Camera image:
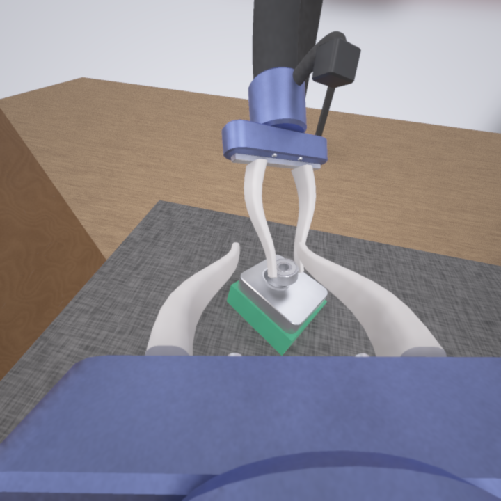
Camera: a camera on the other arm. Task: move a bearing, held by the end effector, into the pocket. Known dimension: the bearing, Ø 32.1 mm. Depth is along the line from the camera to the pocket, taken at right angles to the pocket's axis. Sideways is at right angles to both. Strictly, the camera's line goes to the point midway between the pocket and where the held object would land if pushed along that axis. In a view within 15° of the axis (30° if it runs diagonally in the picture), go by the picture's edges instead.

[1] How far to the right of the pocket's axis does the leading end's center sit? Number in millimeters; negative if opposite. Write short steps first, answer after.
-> Leading end at (284, 276), pocket at (276, 277)
Gap along the axis ≈ 10.1 mm
Pushed straight in, it lands at (281, 281)
Its miss has a component of 5.8 px right
Scale that way ≈ 0.84 px/mm
Offset = 5.8 / 0.84 = 6.9 mm
Answer: 6.9
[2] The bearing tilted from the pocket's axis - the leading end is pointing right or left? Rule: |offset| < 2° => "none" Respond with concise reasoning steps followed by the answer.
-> Leading end at (284, 276)
10 mm back along its center line: (284, 269)
If it were straight, that would be at (286, 270)
The difference has a component of 2.7 px left
At about 0.88 px/mm, that's 2.7 / 0.88 = 3.1 mm
Its tail end leans asin(3.1 / 10) = 18° that way, so its leading end points right
Answer: right
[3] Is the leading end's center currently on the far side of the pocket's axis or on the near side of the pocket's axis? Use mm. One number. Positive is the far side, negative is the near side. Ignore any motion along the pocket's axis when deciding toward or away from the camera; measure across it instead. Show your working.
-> Leading end at (284, 276), pocket at (276, 277)
Gap along the axis ≈ 10.1 mm
Pushed straight in, it lands at (281, 281)
Its miss has a component of 2.4 px to the near side
Scale that way ≈ 0.54 px/mm
Offset = 2.4 / 0.54 = 4.4 mm
Answer: -4.4
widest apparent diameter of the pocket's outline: 27 px
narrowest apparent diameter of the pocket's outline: 17 px
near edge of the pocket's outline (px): (273, 285)
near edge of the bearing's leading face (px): (280, 285)
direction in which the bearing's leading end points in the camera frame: [0.08, 0.80, 0.59]
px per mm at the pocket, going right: 0.8
